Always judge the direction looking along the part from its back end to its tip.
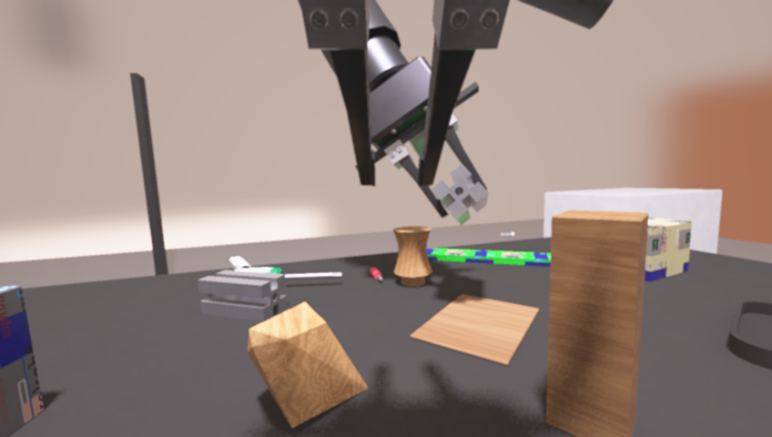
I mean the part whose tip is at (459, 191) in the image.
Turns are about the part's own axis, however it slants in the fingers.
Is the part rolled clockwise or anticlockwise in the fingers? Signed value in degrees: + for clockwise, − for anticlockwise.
8

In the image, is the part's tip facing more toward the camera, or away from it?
toward
